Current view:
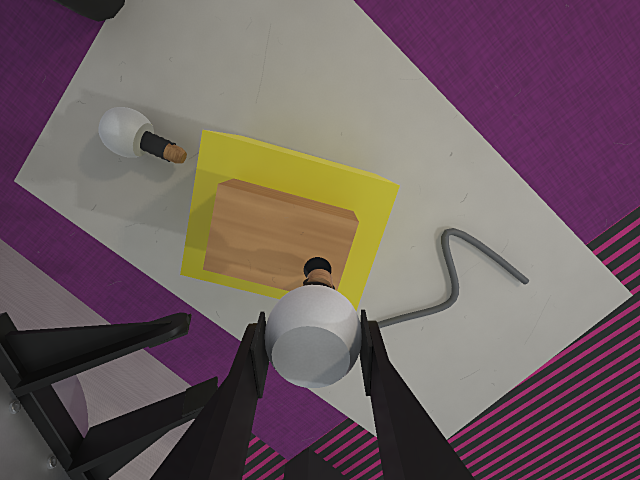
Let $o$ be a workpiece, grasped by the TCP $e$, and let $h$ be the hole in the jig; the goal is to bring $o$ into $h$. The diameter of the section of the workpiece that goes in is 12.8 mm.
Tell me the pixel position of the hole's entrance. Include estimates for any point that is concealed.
[317, 270]
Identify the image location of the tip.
[320, 277]
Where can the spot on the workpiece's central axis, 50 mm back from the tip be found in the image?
[312, 346]
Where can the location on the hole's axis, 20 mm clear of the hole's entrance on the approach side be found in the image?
[317, 287]
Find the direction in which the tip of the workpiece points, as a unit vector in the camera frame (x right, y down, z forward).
[0.06, -0.37, 0.93]
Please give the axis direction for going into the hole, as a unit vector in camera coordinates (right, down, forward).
[0.00, -0.29, 0.96]
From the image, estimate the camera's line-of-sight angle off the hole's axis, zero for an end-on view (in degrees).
22 degrees
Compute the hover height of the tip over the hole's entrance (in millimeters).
7.2 mm
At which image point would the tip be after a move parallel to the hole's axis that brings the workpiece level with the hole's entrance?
[320, 271]
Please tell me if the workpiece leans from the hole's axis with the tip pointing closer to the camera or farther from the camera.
closer
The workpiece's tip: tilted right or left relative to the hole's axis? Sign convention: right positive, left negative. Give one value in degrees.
3
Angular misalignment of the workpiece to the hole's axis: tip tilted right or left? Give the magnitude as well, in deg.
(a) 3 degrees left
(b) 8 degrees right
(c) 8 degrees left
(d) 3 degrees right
d
